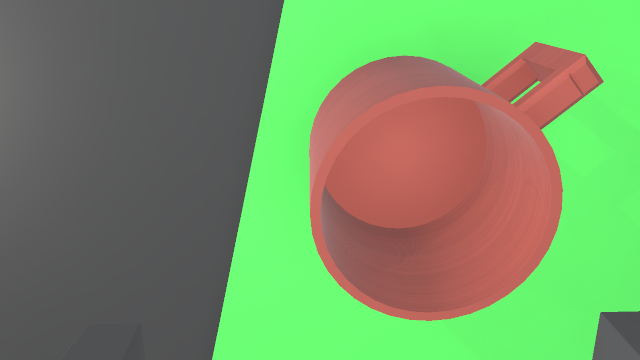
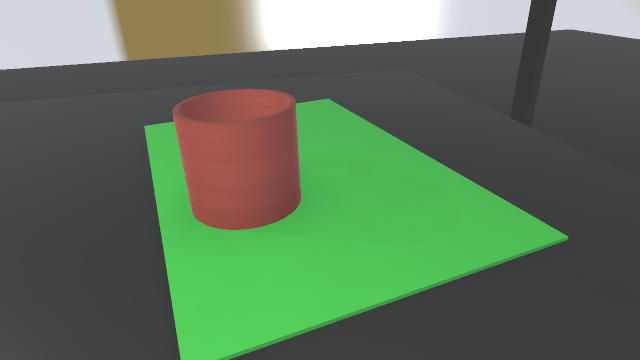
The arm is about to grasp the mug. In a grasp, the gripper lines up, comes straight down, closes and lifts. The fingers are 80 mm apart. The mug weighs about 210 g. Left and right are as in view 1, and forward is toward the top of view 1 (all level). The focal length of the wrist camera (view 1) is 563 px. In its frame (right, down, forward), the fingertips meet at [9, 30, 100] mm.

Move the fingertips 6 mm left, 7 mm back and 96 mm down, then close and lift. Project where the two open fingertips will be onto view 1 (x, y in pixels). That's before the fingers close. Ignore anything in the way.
[207, 196] and [440, 192]

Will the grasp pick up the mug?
Yes.
